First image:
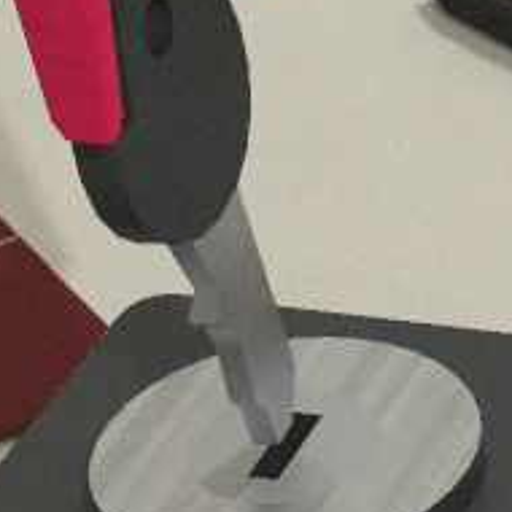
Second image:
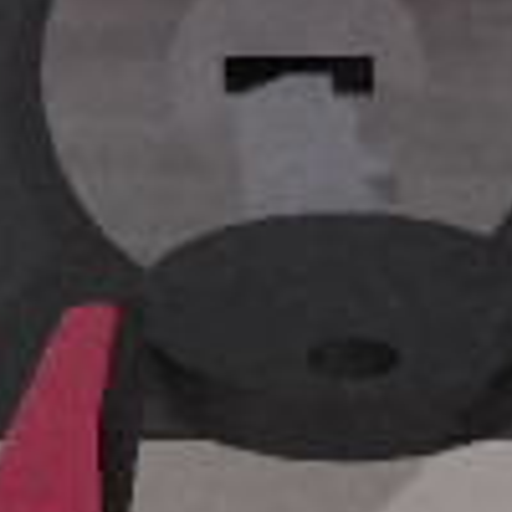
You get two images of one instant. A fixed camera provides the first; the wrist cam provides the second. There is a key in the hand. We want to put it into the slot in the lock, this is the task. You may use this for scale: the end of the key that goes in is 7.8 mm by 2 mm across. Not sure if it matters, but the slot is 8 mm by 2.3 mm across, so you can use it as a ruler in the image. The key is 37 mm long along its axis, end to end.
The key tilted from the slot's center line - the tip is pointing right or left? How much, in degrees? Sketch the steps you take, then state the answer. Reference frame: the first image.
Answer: Tip at (272, 434)
30 mm back along its center line: (153, 74)
If it were straight, that would be at (207, 62)
The difference has a component of 55.7 px left
At about 15.29 px/mm, that's 55.7 / 15.29 = 3.6 mm
Its rear end leans asin(3.6 / 30) = 7° that way, so its tip points right
=> right, 7°
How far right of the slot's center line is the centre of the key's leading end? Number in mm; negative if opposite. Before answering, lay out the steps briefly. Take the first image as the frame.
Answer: Tip at (272, 434), slot at (285, 446)
Gap along the axis ≈ 1.3 mm
Pushed straight in, it lands at (274, 449)
Its miss has a component of 11.0 px left
Scale that way ≈ 14.36 px/mm
Offset = 11.0 / 14.36 = 0.8 mm
=> -0.8
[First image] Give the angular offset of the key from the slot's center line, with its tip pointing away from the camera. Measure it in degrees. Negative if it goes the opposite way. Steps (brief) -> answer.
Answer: If it were straight, the key would be seen about 56° from end-on
It's seen about 57° from end-on
Its rear end leans 57 - 56 = 1° away from the camera, so its tip points towards the camera
=> -1
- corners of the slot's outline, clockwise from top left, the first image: (293, 412), (322, 416), (277, 480), (247, 476)
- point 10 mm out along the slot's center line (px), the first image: (265, 327)
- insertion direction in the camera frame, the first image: [0.07, 0.84, 0.54]
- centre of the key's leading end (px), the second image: (307, 92)
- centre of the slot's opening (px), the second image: (298, 75)
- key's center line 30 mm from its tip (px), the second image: (347, 350)
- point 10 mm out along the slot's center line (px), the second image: (297, 130)
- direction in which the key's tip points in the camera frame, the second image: [-0.06, -0.31, 0.95]
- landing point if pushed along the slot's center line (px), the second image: (307, 85)
